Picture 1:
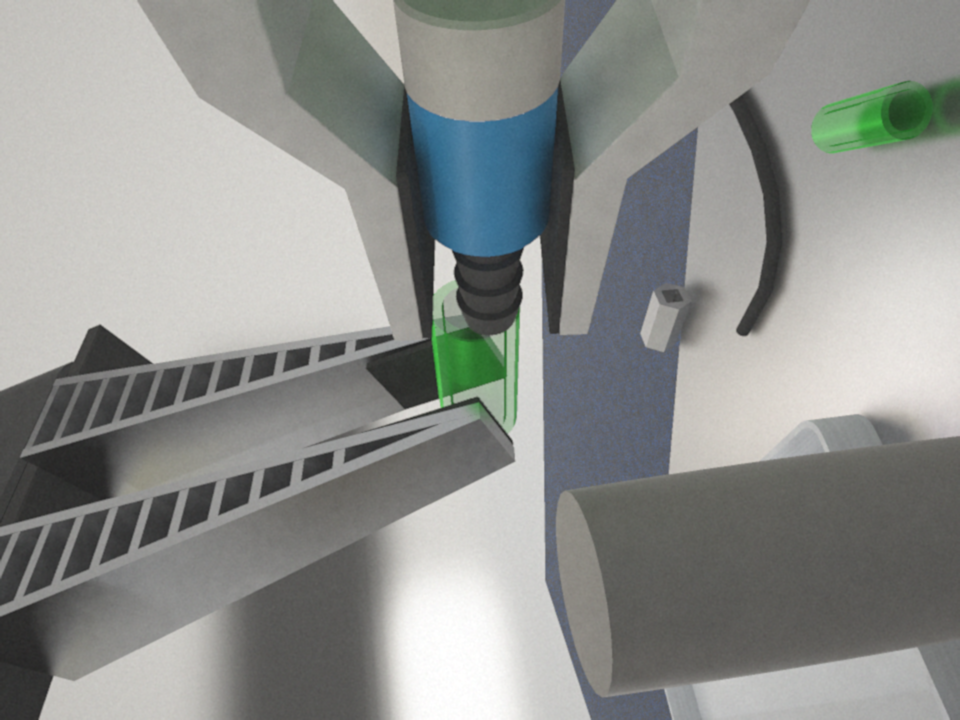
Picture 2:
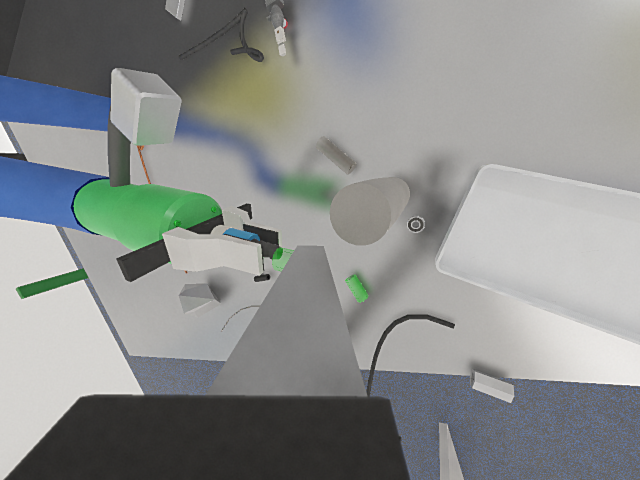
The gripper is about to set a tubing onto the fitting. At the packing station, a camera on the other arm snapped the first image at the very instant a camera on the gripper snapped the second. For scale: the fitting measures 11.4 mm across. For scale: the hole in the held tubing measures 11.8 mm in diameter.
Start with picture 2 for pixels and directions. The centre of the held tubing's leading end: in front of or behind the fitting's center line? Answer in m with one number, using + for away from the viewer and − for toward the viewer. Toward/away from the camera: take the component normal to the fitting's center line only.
-0.0005
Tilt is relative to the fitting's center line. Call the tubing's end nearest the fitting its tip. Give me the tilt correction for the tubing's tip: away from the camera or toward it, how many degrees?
Toward the camera, 2°
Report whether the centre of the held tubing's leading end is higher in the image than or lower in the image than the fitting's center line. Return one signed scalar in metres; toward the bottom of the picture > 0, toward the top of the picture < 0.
+0.0039
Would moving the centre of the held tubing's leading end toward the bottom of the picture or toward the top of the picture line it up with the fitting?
up
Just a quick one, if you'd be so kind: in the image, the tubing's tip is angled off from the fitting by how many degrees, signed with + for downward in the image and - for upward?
+2°
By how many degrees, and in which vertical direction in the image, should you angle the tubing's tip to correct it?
2° up
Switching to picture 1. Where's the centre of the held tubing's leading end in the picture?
(474, 306)
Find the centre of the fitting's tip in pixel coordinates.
(490, 315)
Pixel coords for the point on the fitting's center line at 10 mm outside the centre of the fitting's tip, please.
(491, 350)
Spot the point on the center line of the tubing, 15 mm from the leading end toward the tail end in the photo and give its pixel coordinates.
(476, 360)
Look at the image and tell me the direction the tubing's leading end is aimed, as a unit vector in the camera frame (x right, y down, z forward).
[-0.03, -0.64, -0.77]
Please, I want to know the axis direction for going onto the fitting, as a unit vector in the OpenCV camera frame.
[-0.03, -0.60, -0.80]
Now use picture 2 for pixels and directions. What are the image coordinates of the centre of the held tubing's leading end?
(278, 258)
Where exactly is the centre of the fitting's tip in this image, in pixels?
(279, 253)
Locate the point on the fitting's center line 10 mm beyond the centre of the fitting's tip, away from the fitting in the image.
(292, 256)
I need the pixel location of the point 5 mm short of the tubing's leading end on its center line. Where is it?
(284, 260)
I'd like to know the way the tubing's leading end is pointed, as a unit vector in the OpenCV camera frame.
[-0.92, -0.18, 0.36]
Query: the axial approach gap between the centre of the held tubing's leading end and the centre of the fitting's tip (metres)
0.0006 m
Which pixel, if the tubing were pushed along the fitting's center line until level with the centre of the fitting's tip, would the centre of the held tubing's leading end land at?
(277, 258)
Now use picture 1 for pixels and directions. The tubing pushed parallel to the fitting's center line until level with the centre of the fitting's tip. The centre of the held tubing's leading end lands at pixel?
(474, 304)
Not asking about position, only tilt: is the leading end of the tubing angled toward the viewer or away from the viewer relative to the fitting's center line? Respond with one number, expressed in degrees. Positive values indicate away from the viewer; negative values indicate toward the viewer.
+3
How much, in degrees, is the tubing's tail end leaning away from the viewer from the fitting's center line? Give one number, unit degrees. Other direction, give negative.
-3
